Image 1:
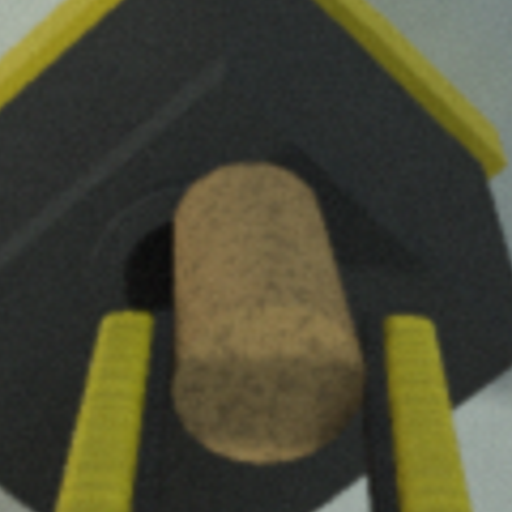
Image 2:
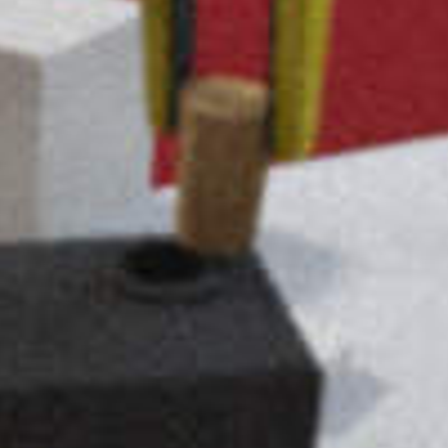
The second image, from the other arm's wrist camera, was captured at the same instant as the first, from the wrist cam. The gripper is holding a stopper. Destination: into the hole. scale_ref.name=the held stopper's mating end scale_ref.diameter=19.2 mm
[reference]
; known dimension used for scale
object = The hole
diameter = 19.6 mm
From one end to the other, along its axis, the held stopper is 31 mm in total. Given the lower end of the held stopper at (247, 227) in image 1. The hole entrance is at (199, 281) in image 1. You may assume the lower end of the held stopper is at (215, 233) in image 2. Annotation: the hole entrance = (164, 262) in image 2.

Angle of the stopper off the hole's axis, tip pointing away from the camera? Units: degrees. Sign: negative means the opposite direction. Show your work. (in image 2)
If it were straight, the stopper would be seen about 63° from end-on
It's seen about 62° from end-on
Its tail end leans 63 - 62 = 1° toward the camera, so its tip points away from the camera
So: 1

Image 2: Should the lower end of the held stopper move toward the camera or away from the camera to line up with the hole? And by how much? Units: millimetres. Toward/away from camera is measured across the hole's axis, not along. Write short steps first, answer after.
Image 2: tip at (215, 233), hole at (164, 262)
Image 1: tip at (247, 227), hole at (199, 281)
Let g be the gap along the axis, d the offset away from image 2's camera, and s the offset to the right in image 2
s ≈ 10.7 mm
In image 2 it looks 6.8 mm out along the axis: 0.88 g + 0.47 d - 0.01 s = 6.8
In image 1 it looks -6.7 mm out along the axis: 0.56 g - 0.71 d - 0.43 s = -6.7
Solving: g = 4.4 mm, d = 6.4 mm
So: Toward, 6.4 mm

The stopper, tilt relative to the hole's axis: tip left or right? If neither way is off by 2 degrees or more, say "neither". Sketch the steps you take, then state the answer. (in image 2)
Tip at (215, 233)
30 mm back along its center line: (231, 104)
If it were straight, that would be at (224, 102)
The difference has a component of 6.9 px right
At about 4.89 px/mm, that's 6.9 / 4.89 = 1.4 mm
Its tail end leans asin(1.4 / 30) = 3° that way, so its tip points left
So: Left

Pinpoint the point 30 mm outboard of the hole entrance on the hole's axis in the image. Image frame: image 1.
(197, 433)

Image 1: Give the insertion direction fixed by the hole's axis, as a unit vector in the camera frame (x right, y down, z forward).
[-0.03, -0.44, 0.90]

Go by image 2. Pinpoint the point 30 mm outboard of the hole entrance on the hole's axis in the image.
(170, 131)

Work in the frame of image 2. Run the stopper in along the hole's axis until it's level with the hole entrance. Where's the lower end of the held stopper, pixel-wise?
(214, 251)

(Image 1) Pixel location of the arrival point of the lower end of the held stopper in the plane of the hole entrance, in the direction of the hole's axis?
(247, 208)

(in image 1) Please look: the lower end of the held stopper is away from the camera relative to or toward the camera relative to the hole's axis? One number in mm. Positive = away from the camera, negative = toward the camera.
-10.9
